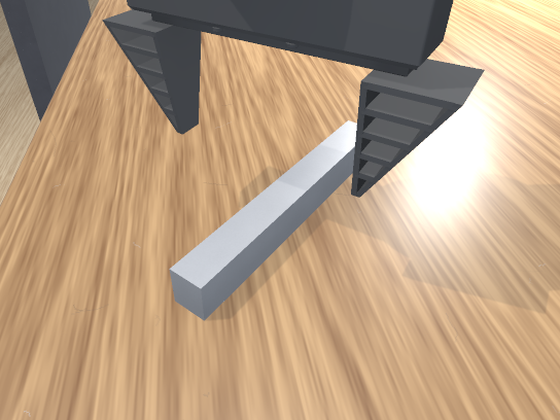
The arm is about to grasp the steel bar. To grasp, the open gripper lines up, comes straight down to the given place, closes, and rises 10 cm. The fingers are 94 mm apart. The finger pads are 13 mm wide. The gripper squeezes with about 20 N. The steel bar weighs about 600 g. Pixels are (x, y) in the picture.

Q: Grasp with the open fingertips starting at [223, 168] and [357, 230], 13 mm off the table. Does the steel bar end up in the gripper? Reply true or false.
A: true
